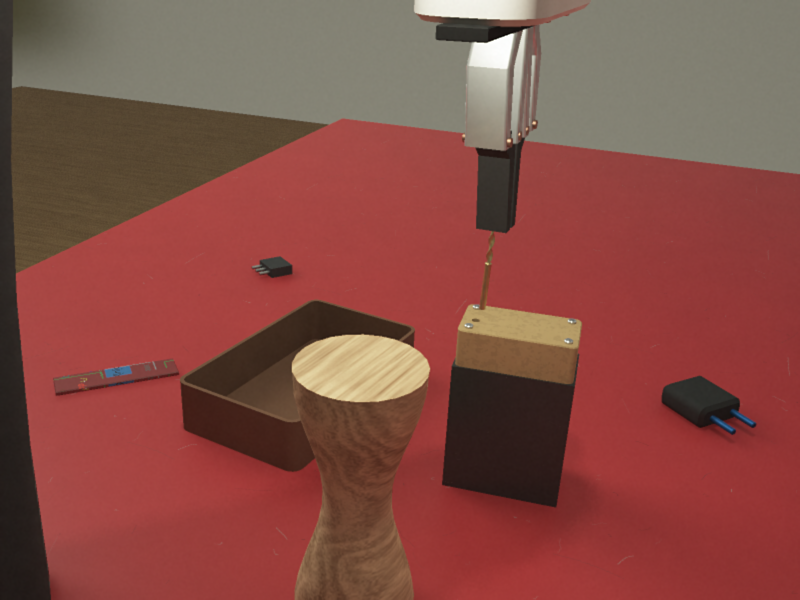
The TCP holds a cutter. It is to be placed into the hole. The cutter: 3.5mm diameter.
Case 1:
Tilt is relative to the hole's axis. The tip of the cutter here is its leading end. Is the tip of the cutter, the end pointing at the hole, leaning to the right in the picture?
No

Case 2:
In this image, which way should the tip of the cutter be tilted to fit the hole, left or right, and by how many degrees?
Right, 2.1 degrees

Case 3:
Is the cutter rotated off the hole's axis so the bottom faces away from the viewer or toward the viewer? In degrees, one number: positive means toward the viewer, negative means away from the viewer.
+0.5

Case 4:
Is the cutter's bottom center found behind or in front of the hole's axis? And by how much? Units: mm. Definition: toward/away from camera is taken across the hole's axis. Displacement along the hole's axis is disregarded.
2.9 mm in front

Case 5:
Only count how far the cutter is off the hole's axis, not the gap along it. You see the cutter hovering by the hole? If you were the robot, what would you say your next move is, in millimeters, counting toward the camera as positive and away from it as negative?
-2.9 mm

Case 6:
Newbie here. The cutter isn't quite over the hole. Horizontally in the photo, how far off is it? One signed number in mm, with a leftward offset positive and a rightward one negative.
-2.8 mm

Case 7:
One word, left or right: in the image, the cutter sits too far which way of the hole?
right

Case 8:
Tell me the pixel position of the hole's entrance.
[475, 320]

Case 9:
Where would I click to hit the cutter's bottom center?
[482, 309]

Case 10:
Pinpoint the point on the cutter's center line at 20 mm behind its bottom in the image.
[486, 274]

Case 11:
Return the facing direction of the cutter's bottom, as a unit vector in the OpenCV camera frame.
[-0.08, 0.91, 0.41]

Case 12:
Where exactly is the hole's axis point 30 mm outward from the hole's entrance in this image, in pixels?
[480, 269]

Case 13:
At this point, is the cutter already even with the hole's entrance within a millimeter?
no

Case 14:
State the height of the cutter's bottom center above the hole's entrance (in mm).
8.4

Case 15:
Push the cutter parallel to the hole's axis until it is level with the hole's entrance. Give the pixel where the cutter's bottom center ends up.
[480, 323]
